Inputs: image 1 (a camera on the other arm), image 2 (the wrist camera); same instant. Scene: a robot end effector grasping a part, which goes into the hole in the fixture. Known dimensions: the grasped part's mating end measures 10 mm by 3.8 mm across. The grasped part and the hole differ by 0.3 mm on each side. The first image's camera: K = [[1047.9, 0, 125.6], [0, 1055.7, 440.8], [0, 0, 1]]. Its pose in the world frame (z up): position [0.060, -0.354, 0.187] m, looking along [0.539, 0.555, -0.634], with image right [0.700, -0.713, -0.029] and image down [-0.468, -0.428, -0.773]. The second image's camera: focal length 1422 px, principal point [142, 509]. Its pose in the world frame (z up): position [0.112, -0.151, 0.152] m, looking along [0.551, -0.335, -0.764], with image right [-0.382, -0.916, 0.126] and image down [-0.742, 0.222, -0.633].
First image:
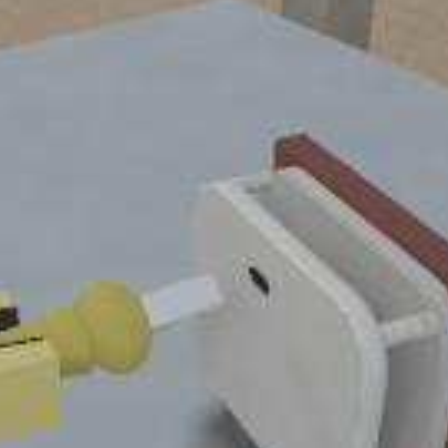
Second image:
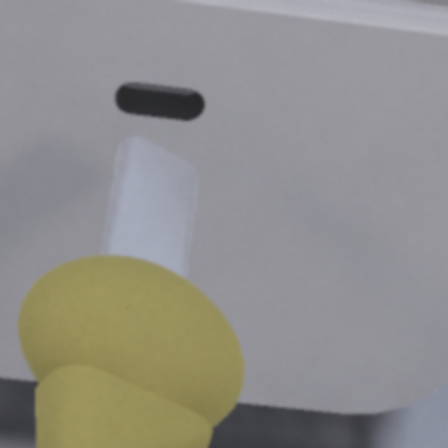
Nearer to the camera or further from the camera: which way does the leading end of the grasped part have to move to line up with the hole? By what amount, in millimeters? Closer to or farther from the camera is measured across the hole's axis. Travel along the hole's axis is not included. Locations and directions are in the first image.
Further, 0.1 mm

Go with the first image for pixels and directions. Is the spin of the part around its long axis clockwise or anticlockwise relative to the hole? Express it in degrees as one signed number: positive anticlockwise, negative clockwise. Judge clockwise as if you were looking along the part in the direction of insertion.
-24.7

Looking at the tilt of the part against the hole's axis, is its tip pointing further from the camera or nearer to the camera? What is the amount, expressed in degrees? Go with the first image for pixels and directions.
Nearer, 8.0°

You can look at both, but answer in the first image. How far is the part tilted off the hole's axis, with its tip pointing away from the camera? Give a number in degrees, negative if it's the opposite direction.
-8.0

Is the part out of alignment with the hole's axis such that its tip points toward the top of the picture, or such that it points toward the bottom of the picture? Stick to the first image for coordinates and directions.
Up

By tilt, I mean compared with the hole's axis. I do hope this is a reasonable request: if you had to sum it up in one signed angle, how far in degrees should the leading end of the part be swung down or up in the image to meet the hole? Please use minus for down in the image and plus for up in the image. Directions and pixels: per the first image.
-5.2°

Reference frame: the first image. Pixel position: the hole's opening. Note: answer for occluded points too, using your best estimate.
[259, 280]

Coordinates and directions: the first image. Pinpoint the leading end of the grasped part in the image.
[217, 290]

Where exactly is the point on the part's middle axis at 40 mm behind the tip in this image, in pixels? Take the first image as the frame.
[59, 344]

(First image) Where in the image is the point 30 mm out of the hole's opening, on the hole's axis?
[145, 308]

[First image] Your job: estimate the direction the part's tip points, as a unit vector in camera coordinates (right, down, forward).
[0.94, -0.33, 0.12]

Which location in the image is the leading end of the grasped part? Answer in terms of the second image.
[158, 160]

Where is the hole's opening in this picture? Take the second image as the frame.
[159, 101]

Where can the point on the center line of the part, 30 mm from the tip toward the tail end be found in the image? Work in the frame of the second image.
[129, 375]

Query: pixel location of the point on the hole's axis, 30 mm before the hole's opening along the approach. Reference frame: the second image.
[155, 271]

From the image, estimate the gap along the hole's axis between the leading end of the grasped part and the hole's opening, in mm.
11.3 mm

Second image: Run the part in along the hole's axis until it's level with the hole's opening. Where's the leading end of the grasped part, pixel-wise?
[160, 100]

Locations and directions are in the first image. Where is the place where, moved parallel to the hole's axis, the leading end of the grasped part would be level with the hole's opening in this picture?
[259, 280]

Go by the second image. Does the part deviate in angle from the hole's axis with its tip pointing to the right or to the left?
Right

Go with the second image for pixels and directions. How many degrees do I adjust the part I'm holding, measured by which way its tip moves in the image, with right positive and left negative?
-4.7°
